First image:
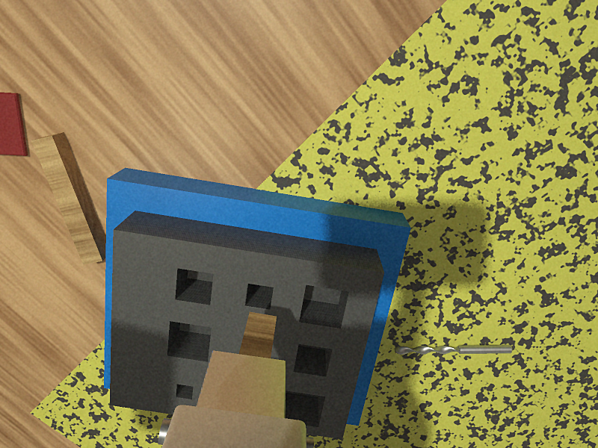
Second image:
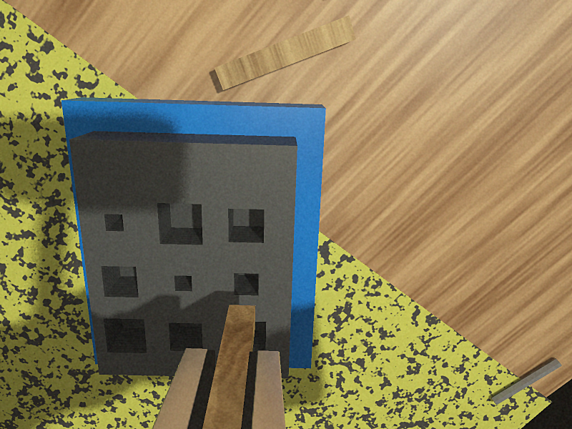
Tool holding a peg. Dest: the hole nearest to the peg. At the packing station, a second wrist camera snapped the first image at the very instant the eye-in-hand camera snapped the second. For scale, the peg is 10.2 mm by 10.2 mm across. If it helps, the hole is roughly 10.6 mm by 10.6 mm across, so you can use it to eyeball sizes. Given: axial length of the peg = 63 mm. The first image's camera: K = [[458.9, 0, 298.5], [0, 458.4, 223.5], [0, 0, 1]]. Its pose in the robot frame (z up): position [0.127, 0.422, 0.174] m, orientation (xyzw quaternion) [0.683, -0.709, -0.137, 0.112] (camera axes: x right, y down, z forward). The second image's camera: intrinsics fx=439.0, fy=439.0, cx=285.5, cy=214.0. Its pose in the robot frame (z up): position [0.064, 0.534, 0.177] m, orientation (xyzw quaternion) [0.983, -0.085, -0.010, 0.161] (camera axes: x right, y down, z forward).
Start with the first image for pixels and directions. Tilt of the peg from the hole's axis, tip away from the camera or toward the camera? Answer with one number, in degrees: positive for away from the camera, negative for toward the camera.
0

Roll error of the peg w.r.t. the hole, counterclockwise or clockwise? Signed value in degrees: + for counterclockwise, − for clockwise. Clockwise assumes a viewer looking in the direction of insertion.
-1

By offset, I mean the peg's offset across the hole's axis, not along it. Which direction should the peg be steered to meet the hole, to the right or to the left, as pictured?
It should be steered to the left.

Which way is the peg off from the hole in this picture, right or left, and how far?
Right, 3.1 mm
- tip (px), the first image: (261, 325)
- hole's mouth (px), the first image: (259, 297)
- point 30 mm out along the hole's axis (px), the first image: (249, 338)
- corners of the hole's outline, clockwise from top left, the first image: (248, 283), (273, 287), (269, 309), (245, 306)
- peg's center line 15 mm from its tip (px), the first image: (256, 349)
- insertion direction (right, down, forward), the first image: [0.03, -0.35, 0.94]
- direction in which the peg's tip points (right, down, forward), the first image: [0.03, -0.34, 0.94]
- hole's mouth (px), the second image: (246, 284)
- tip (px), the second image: (242, 316)
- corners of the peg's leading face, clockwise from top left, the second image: (229, 304), (255, 305), (254, 328), (229, 327)
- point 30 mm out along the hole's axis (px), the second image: (239, 322)
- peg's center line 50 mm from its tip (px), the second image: (227, 410)
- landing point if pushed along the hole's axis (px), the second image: (246, 291)
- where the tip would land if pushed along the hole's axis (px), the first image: (266, 298)
